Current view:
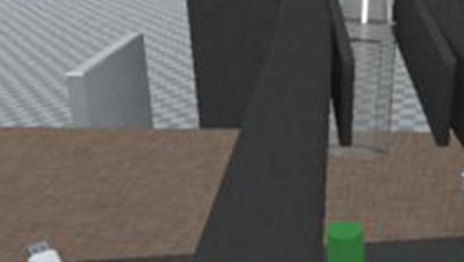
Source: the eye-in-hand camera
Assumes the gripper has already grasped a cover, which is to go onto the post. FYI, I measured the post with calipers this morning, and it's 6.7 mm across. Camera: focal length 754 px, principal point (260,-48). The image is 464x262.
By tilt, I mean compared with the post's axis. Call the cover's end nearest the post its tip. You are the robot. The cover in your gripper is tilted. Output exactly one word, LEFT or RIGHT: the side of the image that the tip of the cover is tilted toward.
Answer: LEFT

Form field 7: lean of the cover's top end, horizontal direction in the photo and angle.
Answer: Right, 8°

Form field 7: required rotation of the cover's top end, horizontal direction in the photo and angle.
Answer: Left, 8°

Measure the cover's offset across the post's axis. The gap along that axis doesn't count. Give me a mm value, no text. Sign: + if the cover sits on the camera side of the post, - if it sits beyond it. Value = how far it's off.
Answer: -3.6

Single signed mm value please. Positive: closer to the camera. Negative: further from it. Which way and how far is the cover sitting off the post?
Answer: -3.6

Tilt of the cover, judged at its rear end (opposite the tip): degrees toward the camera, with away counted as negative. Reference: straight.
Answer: -9°

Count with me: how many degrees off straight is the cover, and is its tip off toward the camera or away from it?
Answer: 9 degrees, toward the camera.

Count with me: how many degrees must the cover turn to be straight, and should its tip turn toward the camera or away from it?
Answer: 9 degrees, away from the camera.

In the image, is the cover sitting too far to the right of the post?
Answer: Yes

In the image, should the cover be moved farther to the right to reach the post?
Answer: No
